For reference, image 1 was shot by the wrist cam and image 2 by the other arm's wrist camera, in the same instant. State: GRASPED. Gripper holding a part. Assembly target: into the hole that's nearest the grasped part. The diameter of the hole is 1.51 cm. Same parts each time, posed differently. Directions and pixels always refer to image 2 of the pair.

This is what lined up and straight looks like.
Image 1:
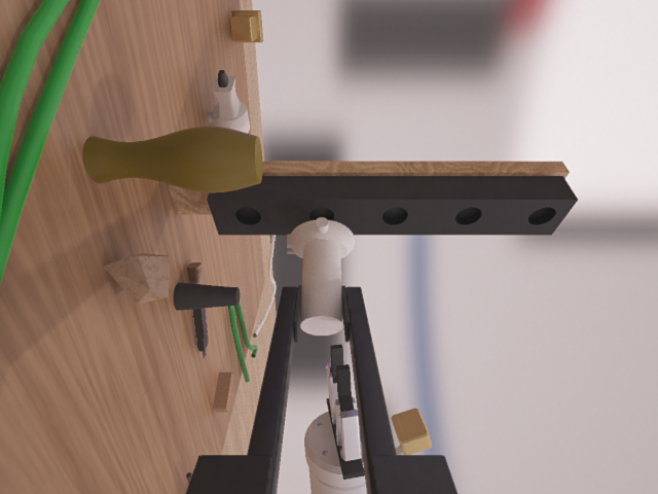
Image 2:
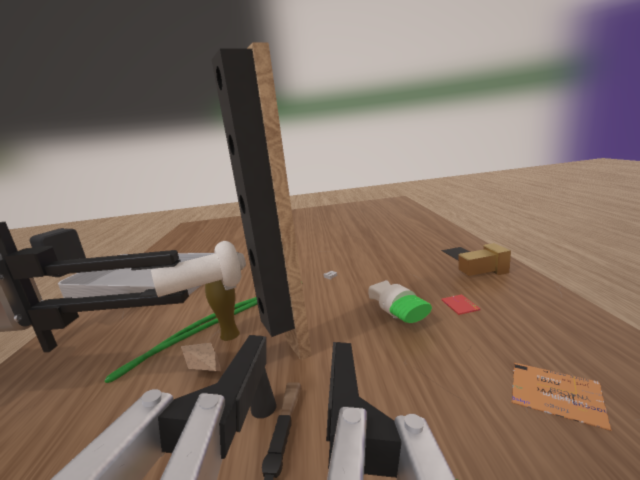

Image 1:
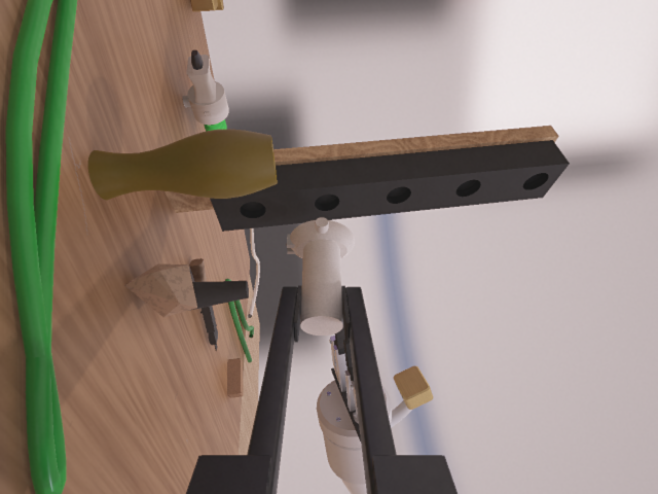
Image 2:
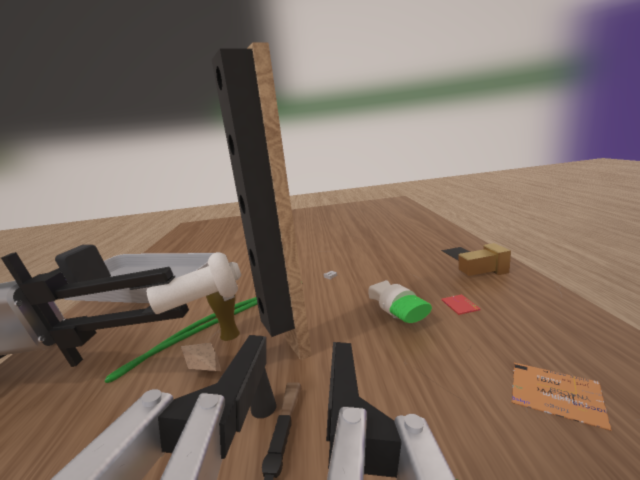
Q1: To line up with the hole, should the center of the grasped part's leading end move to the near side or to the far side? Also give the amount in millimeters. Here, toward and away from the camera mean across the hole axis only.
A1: 2.3 mm to the far side

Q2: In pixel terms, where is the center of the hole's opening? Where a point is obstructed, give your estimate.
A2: (252, 257)

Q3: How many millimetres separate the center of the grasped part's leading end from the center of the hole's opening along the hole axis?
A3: 12.6 mm

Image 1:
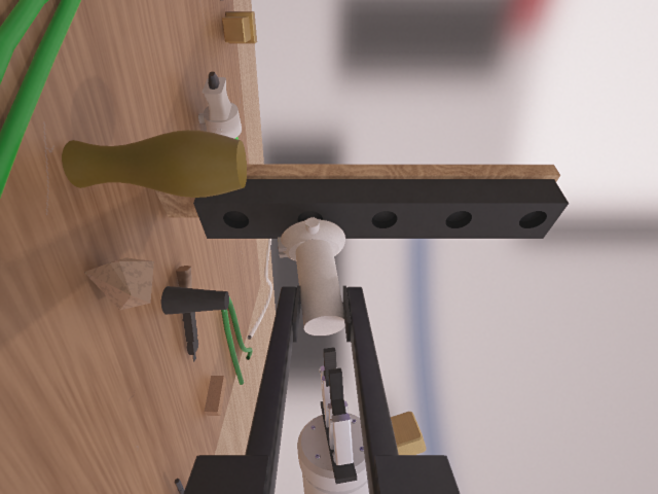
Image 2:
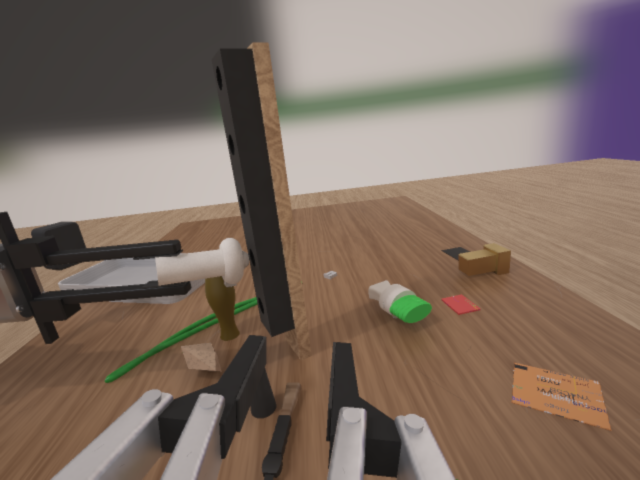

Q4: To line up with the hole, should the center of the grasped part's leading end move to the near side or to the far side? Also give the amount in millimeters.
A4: 0.0 mm

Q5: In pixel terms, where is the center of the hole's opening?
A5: (252, 257)

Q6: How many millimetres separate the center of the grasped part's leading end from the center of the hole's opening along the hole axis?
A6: 4.0 mm

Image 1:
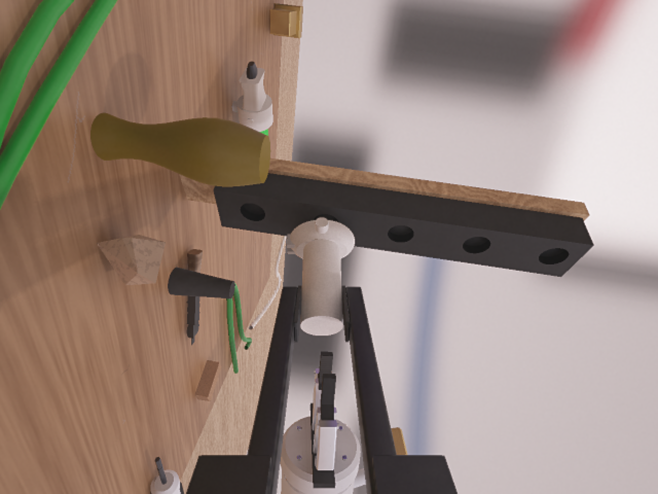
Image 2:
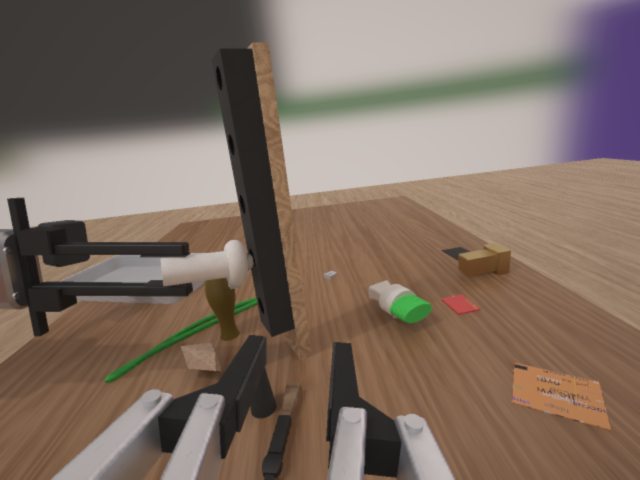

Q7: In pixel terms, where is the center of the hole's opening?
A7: (252, 257)

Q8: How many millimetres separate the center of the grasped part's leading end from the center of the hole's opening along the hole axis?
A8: 1.2 mm
